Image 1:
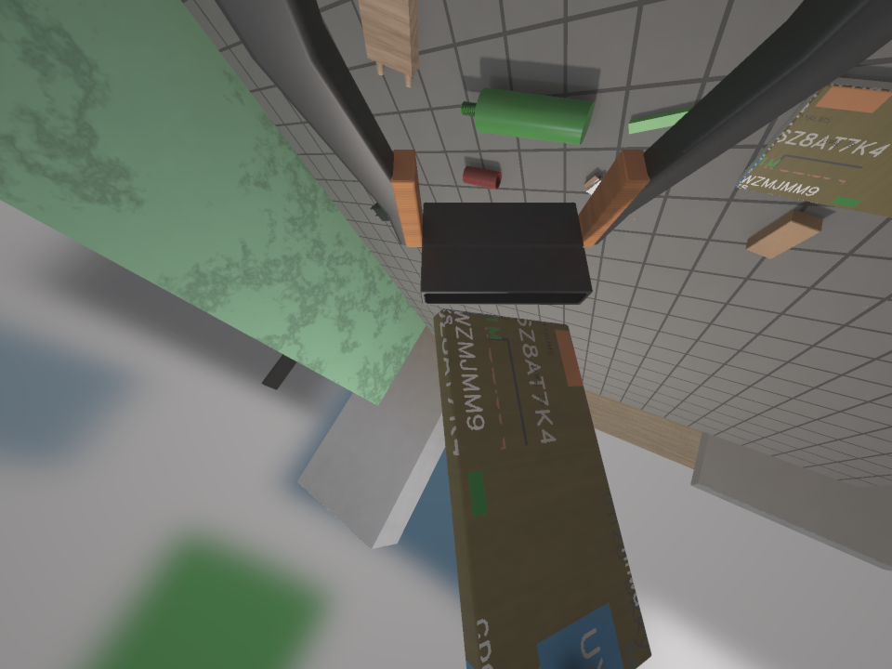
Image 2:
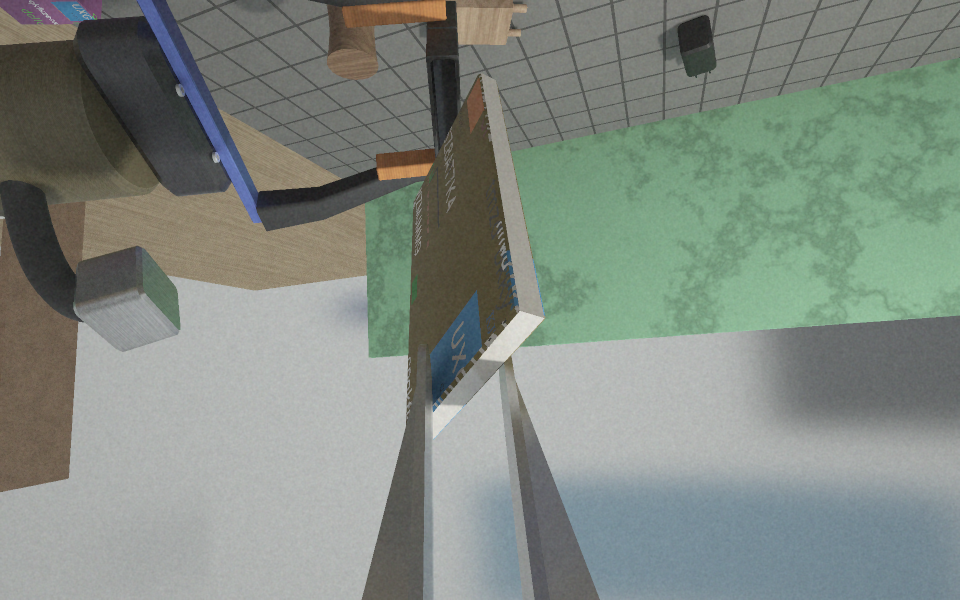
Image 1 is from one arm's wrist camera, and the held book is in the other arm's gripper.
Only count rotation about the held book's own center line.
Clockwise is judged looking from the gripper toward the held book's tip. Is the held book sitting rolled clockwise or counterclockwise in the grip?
clockwise
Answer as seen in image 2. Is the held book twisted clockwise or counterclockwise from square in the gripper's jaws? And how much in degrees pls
28° clockwise
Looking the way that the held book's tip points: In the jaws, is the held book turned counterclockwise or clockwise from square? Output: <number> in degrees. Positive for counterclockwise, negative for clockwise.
-28
